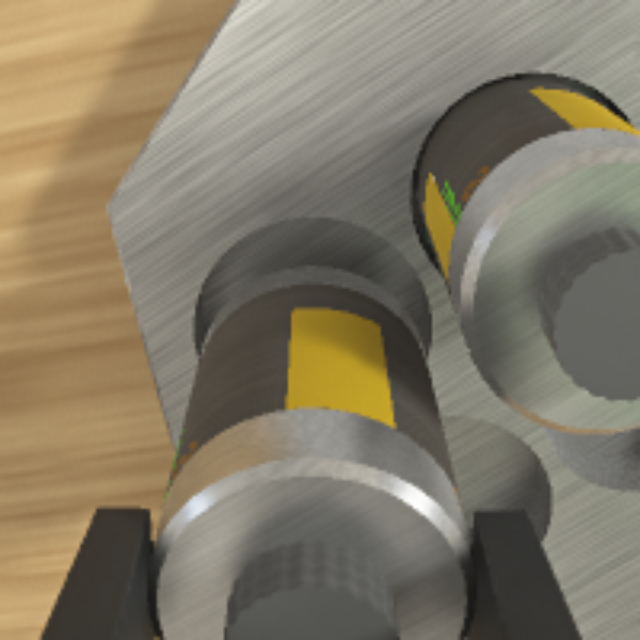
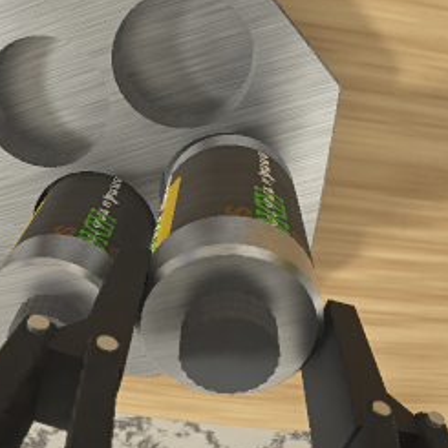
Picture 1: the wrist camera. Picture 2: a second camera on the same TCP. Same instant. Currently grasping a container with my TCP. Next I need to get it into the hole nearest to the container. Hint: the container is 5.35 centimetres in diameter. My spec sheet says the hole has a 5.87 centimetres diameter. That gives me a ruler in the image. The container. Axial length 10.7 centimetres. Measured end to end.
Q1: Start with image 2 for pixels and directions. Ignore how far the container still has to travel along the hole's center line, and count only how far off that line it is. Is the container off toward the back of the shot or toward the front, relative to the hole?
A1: Toward the front

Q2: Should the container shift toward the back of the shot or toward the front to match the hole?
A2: Toward the back

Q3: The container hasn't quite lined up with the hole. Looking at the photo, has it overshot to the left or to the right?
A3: It has overshot to the right.
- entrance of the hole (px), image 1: (312, 332)
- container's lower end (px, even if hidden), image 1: (313, 370)
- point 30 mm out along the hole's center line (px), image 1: (312, 383)
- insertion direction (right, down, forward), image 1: [0.00, -0.36, 0.93]
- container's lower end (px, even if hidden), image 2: (230, 194)
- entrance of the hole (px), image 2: (226, 196)
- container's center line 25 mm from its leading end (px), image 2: (230, 220)
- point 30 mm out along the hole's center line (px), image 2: (225, 227)
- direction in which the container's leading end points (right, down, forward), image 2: [0.00, -0.36, 0.93]
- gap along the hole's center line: 9.6 mm
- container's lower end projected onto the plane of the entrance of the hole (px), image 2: (230, 185)
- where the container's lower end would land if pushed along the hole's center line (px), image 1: (313, 354)
